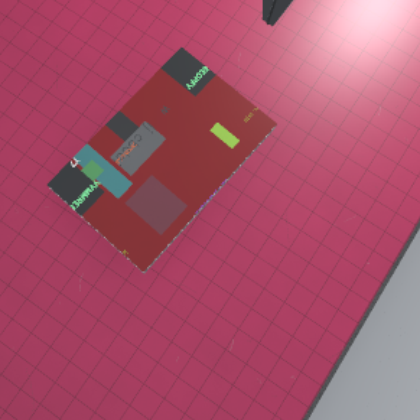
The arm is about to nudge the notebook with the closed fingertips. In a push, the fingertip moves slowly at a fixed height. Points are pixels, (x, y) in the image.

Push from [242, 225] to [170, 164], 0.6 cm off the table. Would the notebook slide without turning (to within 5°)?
Yes.
